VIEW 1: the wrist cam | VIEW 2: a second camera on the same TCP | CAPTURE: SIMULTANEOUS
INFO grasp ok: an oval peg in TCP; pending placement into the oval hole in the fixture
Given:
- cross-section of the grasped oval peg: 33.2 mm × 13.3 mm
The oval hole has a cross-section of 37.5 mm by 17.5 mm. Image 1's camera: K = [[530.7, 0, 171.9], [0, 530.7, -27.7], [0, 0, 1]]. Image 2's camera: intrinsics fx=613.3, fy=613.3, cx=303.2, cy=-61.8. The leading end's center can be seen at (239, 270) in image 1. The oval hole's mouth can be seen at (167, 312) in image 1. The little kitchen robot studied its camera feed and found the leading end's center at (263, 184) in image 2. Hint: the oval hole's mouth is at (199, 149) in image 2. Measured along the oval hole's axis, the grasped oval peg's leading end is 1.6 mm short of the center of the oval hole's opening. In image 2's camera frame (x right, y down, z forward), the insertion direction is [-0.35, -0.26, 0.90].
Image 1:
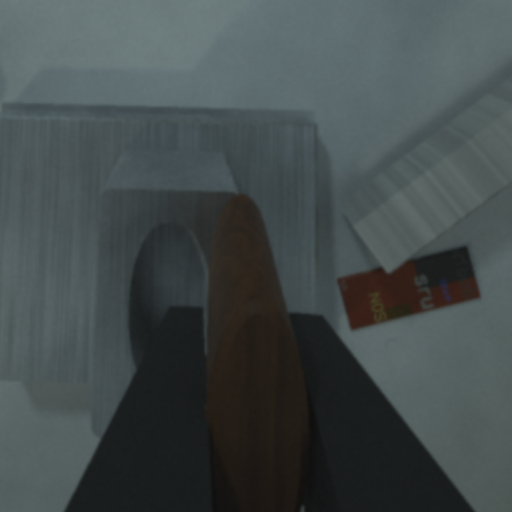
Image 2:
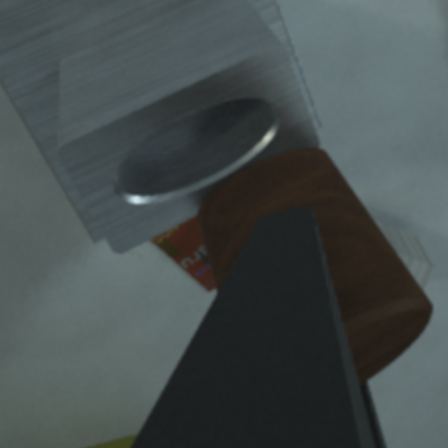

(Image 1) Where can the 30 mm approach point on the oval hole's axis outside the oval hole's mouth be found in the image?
(162, 407)
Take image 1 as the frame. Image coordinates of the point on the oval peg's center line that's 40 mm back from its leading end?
(251, 392)
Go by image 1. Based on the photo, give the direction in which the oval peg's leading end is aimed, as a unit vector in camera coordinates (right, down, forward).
[0.08, 0.12, 0.99]
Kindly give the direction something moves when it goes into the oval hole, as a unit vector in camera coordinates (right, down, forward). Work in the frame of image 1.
[0.02, 0.11, 0.99]
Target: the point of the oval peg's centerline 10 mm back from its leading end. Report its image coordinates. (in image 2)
(275, 210)
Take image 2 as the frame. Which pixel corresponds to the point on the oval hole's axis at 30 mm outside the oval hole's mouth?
(232, 245)
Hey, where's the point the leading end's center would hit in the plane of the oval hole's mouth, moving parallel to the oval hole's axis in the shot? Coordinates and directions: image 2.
(261, 179)
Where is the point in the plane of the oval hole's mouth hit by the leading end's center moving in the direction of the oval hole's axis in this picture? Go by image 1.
(238, 267)
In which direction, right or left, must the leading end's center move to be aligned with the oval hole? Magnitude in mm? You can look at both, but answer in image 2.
Left, 10 mm
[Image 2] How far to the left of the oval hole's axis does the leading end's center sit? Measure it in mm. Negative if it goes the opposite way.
-10
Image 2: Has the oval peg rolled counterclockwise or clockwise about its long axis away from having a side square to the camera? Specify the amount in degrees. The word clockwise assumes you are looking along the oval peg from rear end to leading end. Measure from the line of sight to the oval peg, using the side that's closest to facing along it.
Clockwise, 3°
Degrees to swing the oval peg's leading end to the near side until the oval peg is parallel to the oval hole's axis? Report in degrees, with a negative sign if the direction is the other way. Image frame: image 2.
4
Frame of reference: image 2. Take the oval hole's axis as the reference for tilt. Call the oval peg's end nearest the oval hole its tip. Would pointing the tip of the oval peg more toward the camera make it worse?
No
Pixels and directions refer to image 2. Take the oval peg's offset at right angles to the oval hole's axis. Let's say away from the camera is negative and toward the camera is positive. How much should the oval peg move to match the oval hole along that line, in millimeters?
+15 mm
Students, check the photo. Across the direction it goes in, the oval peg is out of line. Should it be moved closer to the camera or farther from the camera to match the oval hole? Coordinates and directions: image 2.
Closer
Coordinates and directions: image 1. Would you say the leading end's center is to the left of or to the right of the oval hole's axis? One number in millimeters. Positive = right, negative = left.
16
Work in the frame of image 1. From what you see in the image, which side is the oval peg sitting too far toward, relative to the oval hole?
The right
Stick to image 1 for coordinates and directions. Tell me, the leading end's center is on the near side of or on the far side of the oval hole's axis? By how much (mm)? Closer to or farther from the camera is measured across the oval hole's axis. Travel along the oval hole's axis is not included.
Near side, 8 mm
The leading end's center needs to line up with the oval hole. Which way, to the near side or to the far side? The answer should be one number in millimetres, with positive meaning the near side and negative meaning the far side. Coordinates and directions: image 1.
-8
